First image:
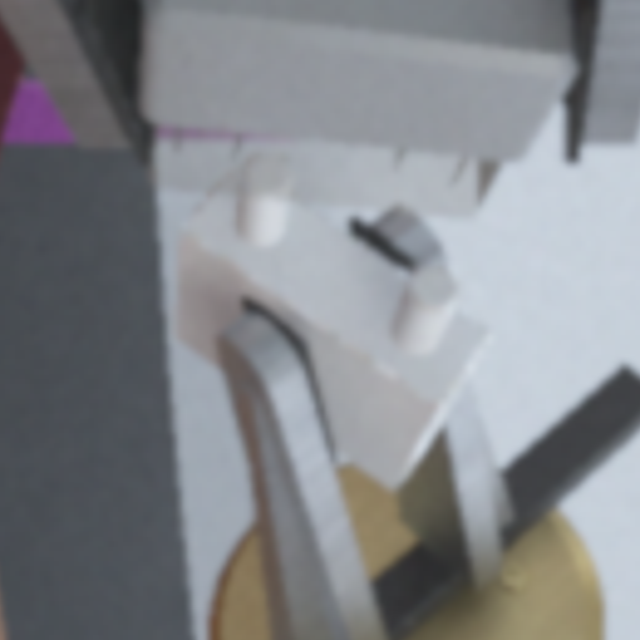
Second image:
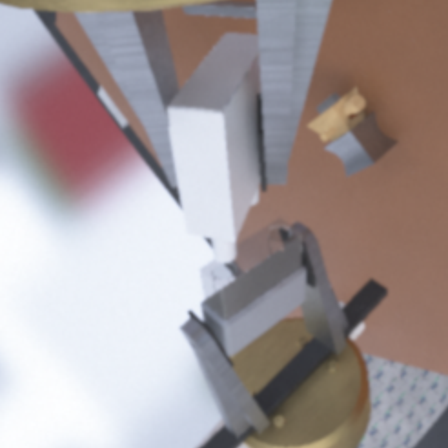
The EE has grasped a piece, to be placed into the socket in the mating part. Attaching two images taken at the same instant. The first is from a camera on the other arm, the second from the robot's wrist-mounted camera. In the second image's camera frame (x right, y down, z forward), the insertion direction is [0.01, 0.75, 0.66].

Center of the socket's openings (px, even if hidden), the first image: (317, 157)
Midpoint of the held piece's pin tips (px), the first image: (350, 229)
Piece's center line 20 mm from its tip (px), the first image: (330, 301)
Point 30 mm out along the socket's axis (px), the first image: (283, 273)
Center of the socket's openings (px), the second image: (252, 250)
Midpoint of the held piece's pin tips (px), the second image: (237, 226)
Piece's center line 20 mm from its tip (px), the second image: (232, 168)
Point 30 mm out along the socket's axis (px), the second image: (247, 168)
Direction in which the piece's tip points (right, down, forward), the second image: [0.01, 0.72, 0.69]
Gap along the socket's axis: 0.0137 m
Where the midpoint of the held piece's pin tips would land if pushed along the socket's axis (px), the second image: (240, 262)
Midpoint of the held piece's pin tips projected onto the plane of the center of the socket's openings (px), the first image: (372, 172)
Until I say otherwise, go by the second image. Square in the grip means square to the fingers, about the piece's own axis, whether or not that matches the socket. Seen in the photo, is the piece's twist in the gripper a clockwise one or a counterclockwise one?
It's a clockwise twist.
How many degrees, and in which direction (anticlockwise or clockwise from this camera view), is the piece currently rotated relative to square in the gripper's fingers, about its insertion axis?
14°, clockwise
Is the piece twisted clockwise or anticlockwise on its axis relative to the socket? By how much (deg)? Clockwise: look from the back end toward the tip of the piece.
Anticlockwise, 33 degrees
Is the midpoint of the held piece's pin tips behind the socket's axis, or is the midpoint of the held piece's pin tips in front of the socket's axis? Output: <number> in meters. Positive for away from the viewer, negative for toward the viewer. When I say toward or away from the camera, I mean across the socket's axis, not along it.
-0.0043
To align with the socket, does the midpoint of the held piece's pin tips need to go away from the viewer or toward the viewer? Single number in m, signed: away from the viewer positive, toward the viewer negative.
0.0043
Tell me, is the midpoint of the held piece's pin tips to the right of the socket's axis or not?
No
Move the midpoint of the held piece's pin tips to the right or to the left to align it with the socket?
Right
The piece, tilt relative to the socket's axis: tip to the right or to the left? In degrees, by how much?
0 degrees
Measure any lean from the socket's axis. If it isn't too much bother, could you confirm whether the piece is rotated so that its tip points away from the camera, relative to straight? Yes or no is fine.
Yes
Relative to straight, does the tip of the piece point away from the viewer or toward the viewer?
away
